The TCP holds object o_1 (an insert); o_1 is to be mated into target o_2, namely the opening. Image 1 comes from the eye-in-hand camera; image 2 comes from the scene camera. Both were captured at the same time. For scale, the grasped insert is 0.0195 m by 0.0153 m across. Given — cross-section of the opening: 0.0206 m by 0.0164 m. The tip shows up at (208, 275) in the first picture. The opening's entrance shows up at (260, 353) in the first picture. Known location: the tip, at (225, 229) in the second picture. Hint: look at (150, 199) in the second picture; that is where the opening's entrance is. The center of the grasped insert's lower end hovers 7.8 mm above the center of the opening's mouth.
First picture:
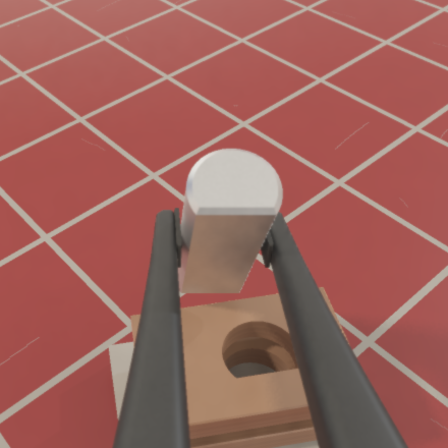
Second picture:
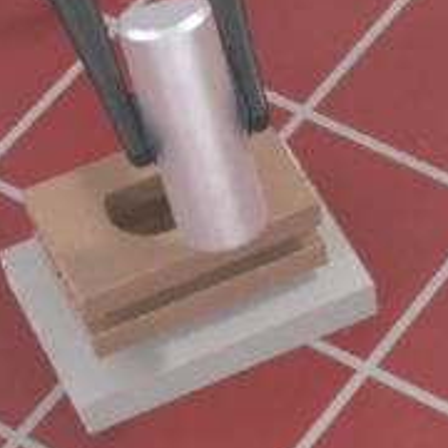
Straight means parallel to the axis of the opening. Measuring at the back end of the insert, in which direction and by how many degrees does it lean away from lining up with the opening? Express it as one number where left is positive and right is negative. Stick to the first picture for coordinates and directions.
-6.0°

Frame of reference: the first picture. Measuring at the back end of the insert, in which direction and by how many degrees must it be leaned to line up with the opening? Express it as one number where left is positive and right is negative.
+6.0°

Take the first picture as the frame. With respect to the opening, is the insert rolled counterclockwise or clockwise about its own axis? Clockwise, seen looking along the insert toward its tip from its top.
Clockwise

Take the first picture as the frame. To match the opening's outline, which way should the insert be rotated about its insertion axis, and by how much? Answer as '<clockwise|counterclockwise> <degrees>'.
counterclockwise 9.0

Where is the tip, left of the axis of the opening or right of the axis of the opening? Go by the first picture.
Left

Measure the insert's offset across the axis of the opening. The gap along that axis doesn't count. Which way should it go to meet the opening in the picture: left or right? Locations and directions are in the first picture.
Right

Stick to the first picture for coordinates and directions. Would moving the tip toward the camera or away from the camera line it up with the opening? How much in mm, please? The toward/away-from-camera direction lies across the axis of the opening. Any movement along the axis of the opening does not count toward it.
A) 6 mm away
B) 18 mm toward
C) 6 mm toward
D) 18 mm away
B

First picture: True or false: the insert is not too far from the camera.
False

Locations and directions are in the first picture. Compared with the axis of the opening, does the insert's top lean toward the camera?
Yes

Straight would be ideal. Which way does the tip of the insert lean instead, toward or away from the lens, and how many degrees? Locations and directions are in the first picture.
Away from the lens, 19.0°
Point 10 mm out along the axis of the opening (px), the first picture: (264, 331)
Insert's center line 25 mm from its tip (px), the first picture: (219, 240)
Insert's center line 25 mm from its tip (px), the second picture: (196, 129)
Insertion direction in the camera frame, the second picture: [0.03, 0.54, 0.84]
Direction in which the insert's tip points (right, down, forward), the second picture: [0.17, 0.77, 0.62]
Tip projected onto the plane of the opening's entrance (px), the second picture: (229, 252)
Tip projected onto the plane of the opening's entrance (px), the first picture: (207, 292)

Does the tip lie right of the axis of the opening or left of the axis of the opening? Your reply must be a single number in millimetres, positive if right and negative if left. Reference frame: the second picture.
15

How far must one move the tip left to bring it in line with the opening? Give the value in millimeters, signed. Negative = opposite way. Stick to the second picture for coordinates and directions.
15
